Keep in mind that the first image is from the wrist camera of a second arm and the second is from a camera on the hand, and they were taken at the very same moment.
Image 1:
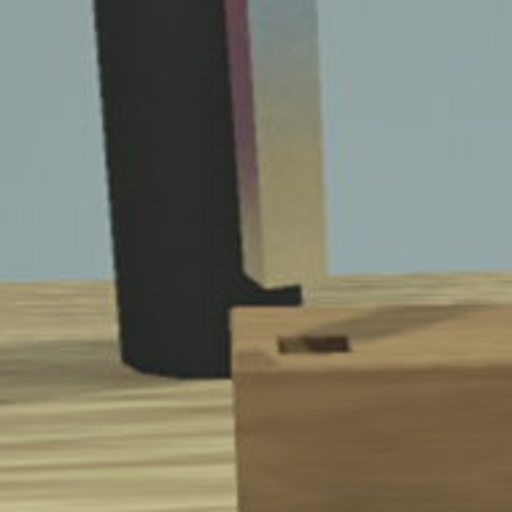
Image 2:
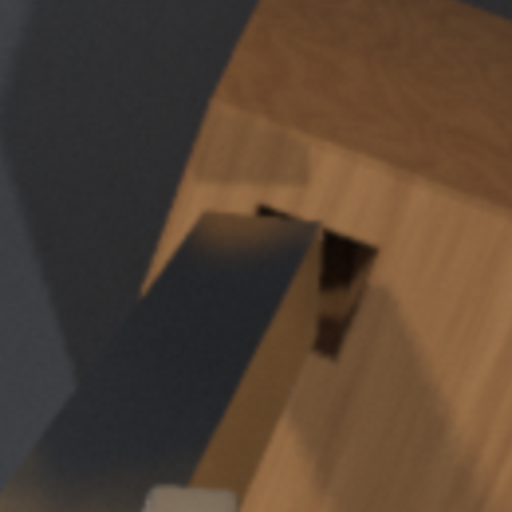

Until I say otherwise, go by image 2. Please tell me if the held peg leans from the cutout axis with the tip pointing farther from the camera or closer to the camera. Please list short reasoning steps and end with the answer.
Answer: If it were straight, the held peg would be seen about 22° from end-on
It's seen about 20° from end-on
Its back end leans 22 - 20 = 2° closer to the camera, so its tip points farther from the camera
Answer: Farther
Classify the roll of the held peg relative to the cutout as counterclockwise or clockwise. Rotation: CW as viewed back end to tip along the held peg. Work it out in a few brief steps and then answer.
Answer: Across its tip, its midline runs from (201, 267) to (319, 279)
Matched to the cutout, that would run from (204, 251) to (316, 295)
So it's rolled about 17° counterclockwise
Answer: Counterclockwise
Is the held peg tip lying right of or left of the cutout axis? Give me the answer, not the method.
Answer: Left
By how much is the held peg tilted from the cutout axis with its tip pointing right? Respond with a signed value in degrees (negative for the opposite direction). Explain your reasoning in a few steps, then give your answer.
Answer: Tip at (260, 273)
30 mm back along its center line: (183, 410)
If it were straight, that would be at (209, 436)
The difference has a component of 32.2 px left
At about 15.09 px/mm, that's 32.2 / 15.09 = 2.1 mm
Its back end leans asin(2.1 / 30) = 4° that way, so its tip points right
Answer: +4
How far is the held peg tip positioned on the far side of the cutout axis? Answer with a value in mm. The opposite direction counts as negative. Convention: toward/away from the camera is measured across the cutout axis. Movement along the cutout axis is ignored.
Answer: -4.5
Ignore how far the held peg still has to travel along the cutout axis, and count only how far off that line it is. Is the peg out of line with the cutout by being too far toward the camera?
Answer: Yes
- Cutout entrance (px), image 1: (313, 344)
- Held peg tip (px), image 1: (285, 276)
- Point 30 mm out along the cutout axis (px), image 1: (310, 143)
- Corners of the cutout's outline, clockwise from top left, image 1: (276, 336), (345, 335), (352, 352), (279, 354)
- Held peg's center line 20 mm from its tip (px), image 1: (278, 137)
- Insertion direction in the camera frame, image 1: [-0.01, 0.93, 0.37]
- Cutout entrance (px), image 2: (297, 283)
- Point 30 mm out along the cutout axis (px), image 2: (257, 434)
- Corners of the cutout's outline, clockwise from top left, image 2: (259, 204), (379, 249), (335, 359), (217, 315)
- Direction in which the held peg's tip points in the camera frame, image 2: [0.15, -0.26, 0.95]
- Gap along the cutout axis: 11.4 mm
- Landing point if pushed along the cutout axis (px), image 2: (275, 225)
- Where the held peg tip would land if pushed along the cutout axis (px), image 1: (287, 350)
